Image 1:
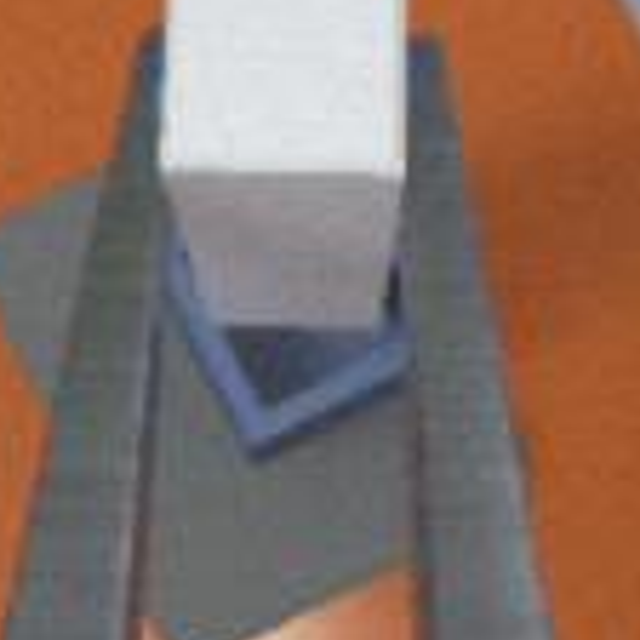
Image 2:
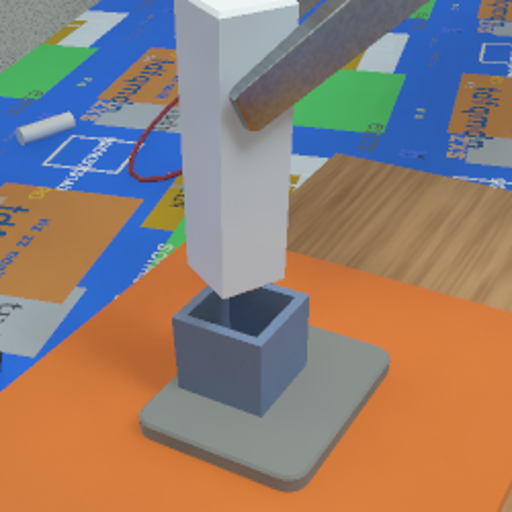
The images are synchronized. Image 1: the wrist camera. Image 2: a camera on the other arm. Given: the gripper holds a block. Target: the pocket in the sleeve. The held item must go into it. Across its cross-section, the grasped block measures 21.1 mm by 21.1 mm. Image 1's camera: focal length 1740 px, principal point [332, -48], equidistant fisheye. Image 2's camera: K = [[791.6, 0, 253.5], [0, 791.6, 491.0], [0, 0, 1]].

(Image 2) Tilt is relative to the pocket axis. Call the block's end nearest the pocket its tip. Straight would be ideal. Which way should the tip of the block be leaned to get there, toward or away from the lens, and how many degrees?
Toward the lens, 1.8°

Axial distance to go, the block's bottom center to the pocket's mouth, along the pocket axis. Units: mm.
13 mm

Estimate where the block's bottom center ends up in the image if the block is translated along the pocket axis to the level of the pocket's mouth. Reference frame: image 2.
[236, 310]

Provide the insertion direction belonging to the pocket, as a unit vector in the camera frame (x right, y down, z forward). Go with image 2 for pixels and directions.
[0.01, 0.69, 0.72]

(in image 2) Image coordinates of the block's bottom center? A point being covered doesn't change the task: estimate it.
[235, 273]

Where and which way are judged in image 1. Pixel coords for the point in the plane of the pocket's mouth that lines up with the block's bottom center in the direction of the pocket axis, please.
[293, 269]

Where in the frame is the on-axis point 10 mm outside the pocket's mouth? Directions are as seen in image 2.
[241, 277]

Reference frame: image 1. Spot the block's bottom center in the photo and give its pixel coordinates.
[296, 247]

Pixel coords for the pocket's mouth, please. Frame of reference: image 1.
[303, 289]

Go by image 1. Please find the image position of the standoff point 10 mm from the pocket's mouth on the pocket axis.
[305, 272]

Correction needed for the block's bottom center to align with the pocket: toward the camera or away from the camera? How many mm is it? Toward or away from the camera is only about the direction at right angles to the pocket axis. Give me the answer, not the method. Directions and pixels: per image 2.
away, 2 mm

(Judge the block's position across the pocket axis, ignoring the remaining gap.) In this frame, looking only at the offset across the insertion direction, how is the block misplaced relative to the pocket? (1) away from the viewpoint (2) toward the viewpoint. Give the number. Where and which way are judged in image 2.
2

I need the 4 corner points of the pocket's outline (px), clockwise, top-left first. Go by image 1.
[179, 249], [341, 170], [428, 327], [263, 412]

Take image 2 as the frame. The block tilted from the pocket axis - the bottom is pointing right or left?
left

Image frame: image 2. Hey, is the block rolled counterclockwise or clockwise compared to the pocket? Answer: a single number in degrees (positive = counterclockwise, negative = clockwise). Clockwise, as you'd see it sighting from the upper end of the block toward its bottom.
-28.7

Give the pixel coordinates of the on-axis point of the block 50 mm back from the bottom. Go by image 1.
[290, 132]

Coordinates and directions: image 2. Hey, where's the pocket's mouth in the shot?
[241, 306]

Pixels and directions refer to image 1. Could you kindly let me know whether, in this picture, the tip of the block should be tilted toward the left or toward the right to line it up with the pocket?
The tip should be tilted toward the left.

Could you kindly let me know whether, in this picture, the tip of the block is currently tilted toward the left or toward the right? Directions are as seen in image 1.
The tip is tilted toward the right.

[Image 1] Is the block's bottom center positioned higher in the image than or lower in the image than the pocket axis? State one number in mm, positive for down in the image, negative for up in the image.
-3

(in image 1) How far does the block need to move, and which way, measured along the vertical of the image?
3 mm toward the bottom
